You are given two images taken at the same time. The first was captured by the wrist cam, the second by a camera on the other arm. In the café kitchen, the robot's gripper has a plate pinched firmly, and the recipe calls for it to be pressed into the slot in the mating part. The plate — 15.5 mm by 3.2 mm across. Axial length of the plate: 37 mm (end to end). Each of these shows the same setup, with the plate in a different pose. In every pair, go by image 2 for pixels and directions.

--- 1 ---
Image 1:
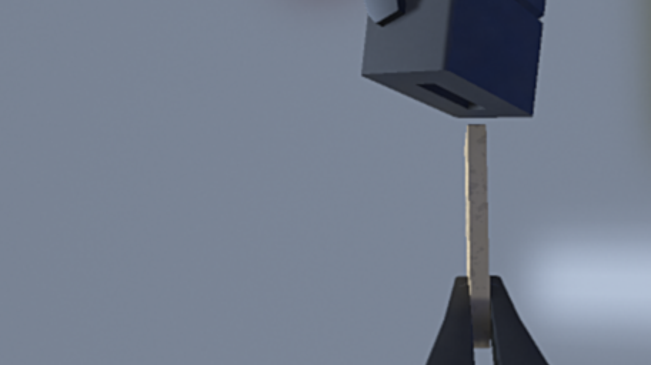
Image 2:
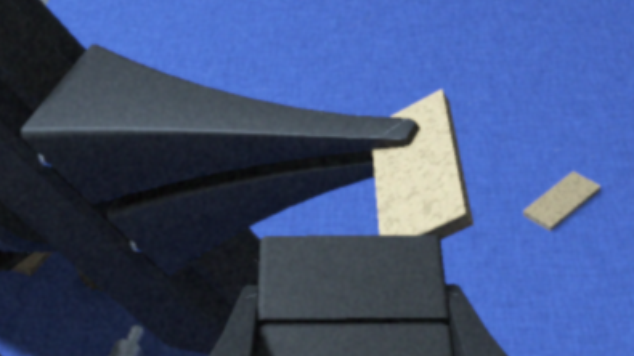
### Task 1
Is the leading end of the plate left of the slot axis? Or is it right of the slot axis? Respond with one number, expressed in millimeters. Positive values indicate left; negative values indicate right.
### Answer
-13

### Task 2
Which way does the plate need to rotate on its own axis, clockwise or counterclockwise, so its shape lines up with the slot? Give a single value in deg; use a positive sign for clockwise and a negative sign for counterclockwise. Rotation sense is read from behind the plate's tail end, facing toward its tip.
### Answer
-33

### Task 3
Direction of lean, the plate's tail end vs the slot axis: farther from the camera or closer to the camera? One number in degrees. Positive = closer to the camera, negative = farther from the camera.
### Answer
-8

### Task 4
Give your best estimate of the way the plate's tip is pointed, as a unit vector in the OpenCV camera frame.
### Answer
[0.01, 0.70, -0.71]

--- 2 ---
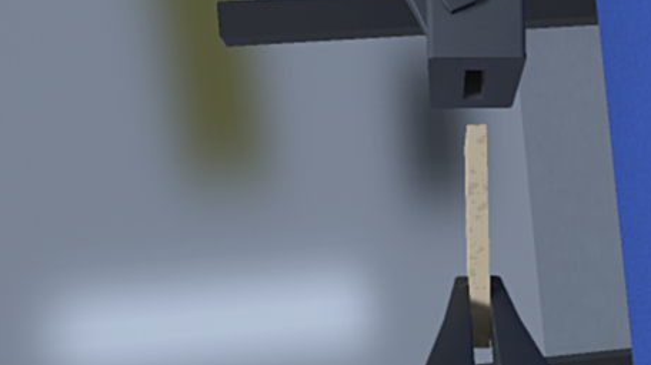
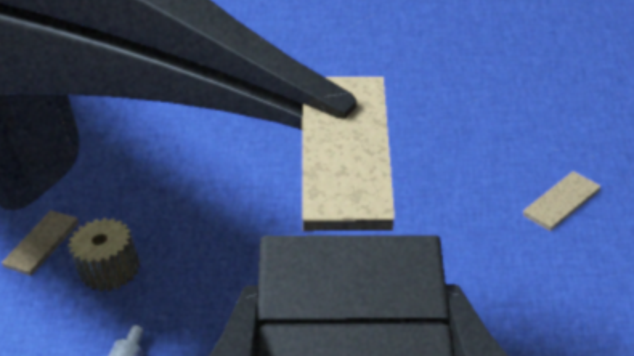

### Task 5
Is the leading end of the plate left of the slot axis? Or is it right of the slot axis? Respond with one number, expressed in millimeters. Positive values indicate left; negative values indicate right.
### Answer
0

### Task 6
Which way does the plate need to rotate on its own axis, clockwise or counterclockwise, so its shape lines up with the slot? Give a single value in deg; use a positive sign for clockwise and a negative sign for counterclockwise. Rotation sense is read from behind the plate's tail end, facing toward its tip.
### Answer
0

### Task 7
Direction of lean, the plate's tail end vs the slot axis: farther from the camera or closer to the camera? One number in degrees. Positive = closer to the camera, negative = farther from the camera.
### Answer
0

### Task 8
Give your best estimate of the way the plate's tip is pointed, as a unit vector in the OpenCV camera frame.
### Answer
[0.01, 0.80, -0.60]

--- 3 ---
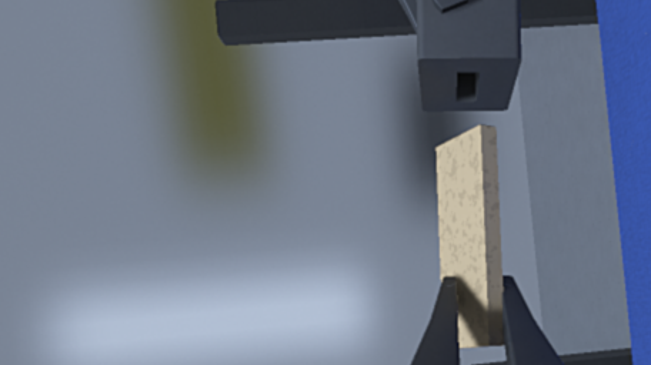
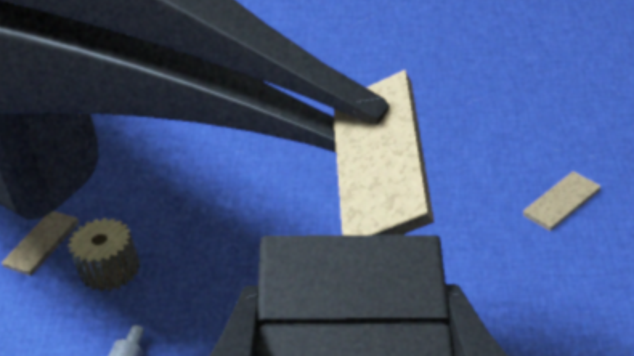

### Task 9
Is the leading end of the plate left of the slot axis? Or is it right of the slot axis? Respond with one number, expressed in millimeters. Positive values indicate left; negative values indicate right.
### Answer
-7

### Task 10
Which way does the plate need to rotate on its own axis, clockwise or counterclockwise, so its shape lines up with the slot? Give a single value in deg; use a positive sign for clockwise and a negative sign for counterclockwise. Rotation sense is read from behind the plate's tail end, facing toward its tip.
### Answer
-29

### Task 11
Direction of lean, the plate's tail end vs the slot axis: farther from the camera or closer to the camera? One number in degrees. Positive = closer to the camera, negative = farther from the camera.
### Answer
-1

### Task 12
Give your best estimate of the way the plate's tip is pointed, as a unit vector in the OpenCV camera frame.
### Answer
[0.05, 0.79, -0.61]

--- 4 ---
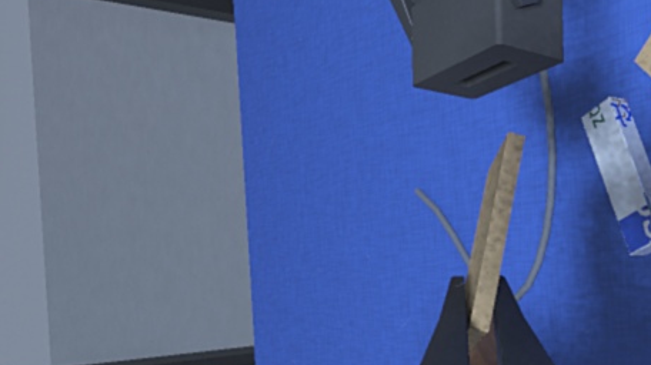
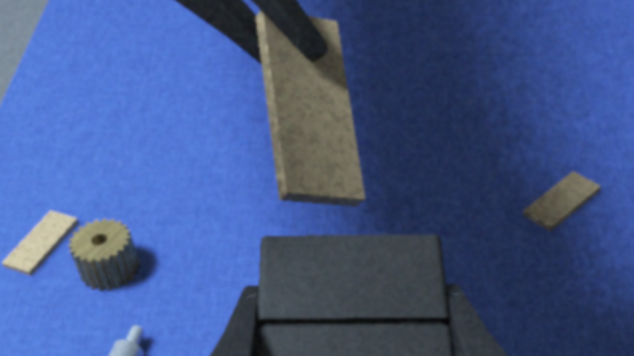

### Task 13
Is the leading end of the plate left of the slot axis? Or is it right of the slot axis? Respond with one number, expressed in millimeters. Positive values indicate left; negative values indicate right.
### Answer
4

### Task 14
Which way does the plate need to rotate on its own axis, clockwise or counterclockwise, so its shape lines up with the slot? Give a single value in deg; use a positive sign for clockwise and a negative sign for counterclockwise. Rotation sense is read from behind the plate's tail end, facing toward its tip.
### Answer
26

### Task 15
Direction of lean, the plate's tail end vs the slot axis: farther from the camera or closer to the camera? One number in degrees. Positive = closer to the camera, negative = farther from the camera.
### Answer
20

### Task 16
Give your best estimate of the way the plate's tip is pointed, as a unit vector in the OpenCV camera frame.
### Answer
[0.13, 0.95, -0.28]

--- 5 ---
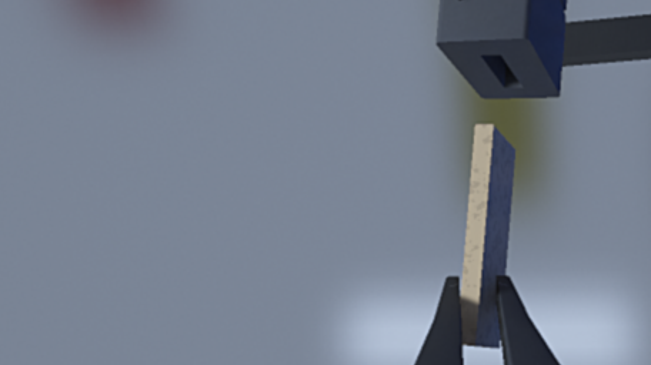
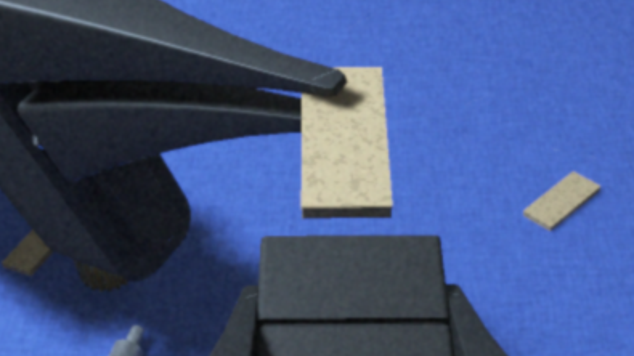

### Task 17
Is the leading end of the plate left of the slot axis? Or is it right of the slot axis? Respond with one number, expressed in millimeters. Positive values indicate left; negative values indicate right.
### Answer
0

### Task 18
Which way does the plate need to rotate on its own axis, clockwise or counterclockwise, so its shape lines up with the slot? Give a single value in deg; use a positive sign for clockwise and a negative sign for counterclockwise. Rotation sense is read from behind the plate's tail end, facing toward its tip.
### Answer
0

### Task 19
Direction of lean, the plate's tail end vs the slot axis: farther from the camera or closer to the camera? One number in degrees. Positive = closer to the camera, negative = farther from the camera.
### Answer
0

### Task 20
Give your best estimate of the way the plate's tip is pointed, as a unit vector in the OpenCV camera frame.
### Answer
[0.01, 0.80, -0.60]

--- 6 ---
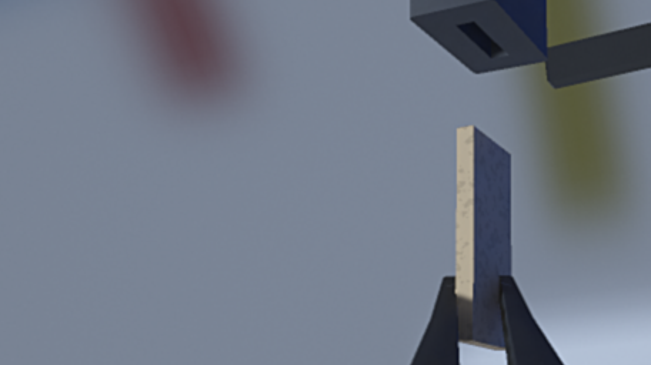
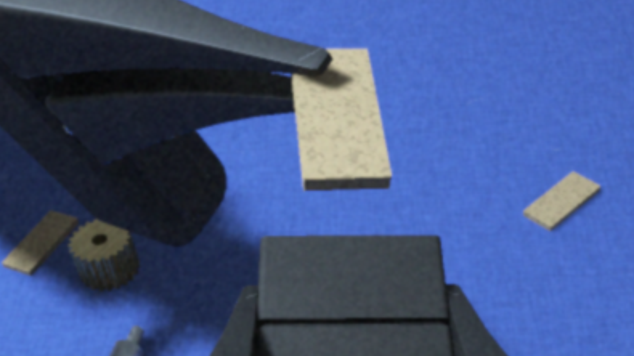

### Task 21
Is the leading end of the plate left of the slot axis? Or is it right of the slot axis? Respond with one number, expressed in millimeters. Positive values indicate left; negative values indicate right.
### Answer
0

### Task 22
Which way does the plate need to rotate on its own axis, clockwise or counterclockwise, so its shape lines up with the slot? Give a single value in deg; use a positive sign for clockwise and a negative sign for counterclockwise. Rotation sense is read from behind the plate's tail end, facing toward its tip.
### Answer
3

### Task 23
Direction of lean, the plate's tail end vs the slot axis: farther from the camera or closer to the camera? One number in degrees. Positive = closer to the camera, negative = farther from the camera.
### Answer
-1

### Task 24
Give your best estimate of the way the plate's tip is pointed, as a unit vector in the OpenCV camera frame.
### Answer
[0.09, 0.78, -0.61]
